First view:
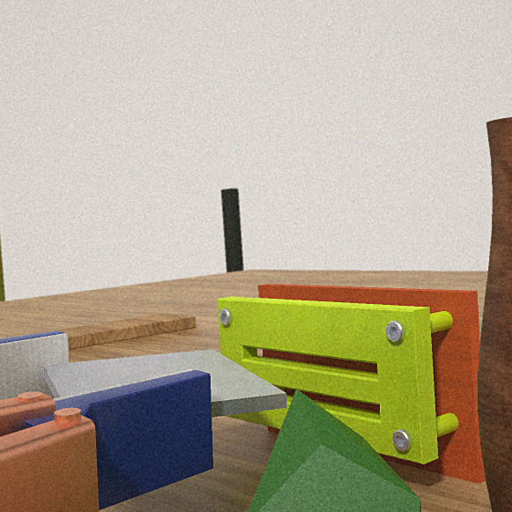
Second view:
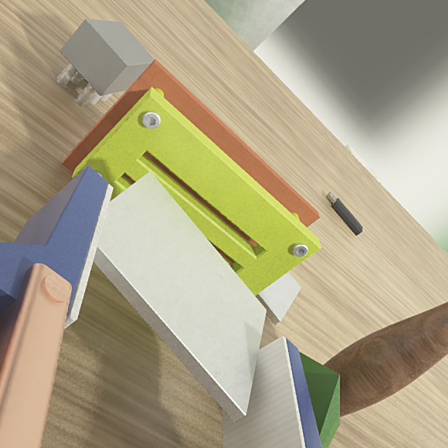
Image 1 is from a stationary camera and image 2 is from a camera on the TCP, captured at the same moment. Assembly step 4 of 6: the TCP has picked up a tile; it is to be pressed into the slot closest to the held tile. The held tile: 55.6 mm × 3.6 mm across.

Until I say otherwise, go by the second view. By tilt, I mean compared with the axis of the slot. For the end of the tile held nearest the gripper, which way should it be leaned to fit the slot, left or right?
right
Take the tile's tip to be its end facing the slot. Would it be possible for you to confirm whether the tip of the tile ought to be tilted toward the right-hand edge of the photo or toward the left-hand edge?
It ought to be tilted toward the left-hand edge.
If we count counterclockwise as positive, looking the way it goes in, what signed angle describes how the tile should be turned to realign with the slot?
4°
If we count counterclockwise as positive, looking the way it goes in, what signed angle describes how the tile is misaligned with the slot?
-4°
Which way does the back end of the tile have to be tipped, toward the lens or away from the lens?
Away from the lens
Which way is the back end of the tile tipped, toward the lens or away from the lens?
Toward the lens
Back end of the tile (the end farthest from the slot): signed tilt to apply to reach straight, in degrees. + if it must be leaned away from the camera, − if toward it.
15°
